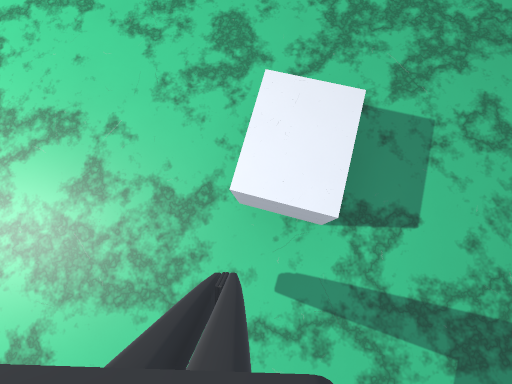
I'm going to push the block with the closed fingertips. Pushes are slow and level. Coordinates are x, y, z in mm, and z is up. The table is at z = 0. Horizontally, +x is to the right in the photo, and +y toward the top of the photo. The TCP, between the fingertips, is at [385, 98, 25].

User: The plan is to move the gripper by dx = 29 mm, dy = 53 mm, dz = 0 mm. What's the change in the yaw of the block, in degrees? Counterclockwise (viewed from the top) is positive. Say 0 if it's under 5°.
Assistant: 0

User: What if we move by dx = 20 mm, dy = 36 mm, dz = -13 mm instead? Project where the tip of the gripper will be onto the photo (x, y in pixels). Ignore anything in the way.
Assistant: [264, 215]

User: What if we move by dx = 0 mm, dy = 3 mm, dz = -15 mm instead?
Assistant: [230, 274]

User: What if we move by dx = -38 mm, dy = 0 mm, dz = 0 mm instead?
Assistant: [154, 281]

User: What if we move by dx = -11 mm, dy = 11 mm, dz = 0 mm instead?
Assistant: [205, 259]
